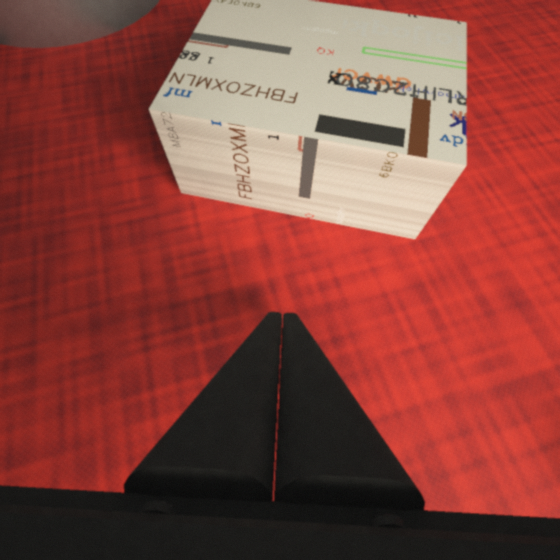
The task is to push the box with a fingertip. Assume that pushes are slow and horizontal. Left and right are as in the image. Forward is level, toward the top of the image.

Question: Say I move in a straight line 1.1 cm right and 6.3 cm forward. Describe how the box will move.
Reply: It slides along with almost no turn.

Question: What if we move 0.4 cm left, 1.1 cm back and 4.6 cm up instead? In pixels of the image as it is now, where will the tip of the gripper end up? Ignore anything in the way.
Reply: [268, 299]
